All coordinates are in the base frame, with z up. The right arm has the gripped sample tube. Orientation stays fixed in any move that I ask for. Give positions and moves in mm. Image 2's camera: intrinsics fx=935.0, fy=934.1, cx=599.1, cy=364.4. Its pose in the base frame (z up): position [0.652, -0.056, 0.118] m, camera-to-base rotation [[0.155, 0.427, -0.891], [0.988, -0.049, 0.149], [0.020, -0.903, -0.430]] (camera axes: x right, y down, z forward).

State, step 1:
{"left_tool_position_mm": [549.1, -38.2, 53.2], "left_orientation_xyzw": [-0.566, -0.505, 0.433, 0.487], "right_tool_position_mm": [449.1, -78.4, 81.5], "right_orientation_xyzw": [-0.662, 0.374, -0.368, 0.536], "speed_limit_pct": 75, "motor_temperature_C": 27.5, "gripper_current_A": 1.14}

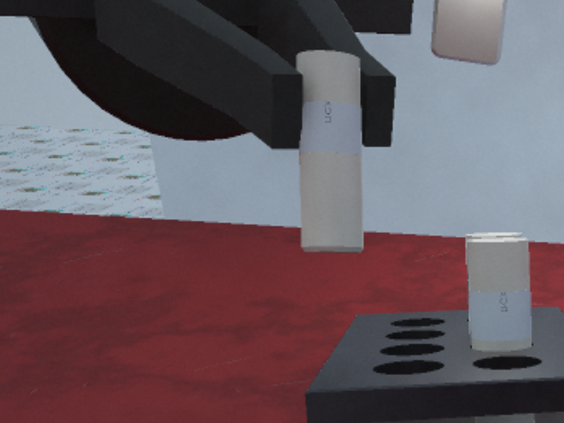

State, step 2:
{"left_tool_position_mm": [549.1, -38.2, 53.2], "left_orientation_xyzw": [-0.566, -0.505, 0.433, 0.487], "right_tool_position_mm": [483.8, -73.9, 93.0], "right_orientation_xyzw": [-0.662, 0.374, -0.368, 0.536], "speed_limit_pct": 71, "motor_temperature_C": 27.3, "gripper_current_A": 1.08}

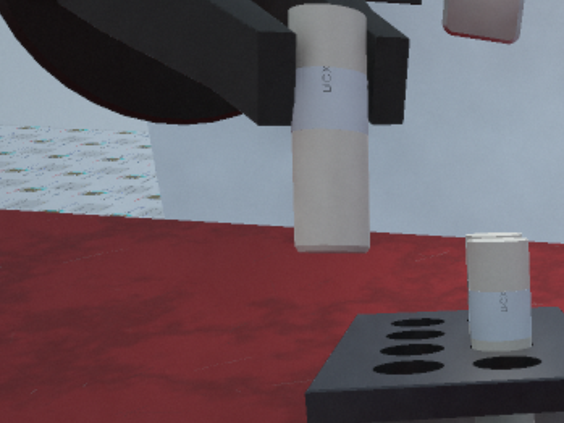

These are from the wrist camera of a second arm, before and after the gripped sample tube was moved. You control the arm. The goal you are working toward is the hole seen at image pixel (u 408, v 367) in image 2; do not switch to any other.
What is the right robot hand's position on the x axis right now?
483.8 mm
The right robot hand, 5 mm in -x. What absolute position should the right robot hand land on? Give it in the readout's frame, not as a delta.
[478.8, -73.9, 93.0]
